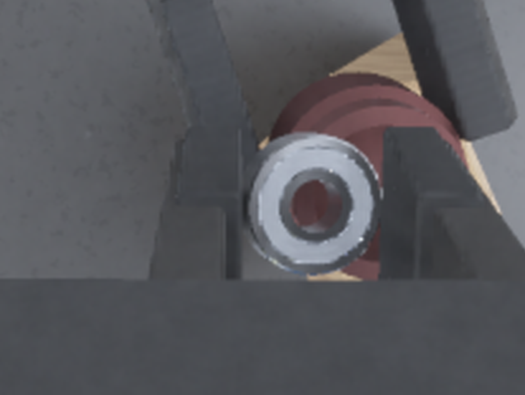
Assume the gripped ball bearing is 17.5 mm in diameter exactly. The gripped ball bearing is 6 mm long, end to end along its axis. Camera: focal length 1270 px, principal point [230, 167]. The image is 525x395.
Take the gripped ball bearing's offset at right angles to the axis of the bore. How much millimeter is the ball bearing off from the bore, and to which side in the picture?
11 mm to the left

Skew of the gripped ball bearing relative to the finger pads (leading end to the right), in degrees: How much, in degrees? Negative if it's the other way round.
-13.1

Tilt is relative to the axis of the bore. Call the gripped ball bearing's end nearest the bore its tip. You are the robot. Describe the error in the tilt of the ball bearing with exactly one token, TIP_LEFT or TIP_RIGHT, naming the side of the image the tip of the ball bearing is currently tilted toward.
TIP_LEFT

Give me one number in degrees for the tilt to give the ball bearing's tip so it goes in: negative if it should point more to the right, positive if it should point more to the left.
-9.0°

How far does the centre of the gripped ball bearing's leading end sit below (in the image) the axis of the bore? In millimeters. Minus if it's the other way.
0

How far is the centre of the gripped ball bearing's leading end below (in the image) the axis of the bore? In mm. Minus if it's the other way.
0

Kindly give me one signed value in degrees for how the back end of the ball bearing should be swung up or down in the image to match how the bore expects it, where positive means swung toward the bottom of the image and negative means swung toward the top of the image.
+6.1°

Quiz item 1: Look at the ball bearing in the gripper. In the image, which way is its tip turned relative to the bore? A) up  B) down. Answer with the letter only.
B

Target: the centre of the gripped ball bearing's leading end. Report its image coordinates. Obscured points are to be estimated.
[303, 200]

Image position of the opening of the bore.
[383, 194]

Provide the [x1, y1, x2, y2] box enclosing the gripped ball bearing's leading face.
[237, 132, 368, 268]

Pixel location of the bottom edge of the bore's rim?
[381, 262]

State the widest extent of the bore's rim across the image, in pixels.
141 px

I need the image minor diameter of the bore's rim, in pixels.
134 px

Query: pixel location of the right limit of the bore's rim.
[452, 193]

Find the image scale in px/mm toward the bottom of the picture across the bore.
7.5

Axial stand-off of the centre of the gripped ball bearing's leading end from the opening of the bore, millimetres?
2 mm

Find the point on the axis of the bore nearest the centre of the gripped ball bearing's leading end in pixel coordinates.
[386, 197]

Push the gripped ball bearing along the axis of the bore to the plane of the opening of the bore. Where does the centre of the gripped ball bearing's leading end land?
[301, 197]
